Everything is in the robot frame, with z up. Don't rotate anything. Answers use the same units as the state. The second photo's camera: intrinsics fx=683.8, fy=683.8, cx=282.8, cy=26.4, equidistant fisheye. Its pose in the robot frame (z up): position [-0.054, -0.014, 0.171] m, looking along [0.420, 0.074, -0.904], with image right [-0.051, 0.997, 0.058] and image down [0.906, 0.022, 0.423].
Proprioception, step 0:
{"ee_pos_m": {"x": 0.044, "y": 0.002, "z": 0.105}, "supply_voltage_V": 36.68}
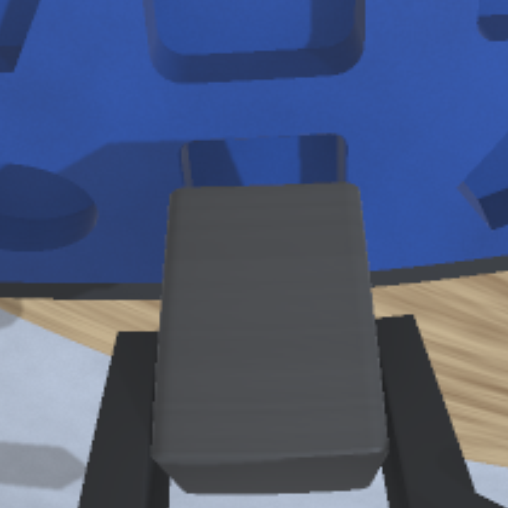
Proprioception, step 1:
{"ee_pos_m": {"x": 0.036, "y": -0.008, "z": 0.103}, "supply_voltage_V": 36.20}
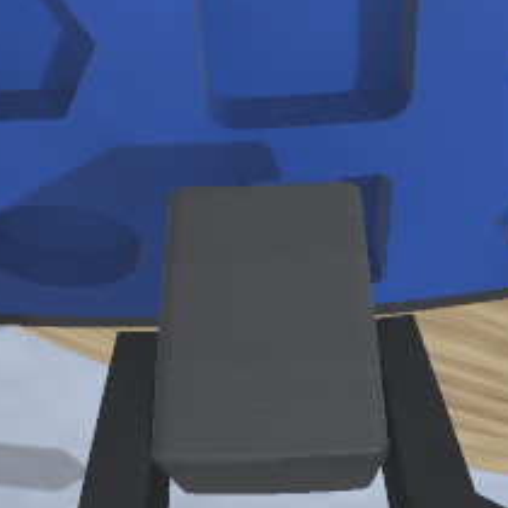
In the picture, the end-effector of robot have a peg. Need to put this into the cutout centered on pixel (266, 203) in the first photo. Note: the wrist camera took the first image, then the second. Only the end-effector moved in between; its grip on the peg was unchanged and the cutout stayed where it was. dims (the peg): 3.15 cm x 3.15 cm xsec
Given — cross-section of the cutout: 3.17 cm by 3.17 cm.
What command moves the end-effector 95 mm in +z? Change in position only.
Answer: {"x": 0.000, "y": 0.000, "z": 0.095}
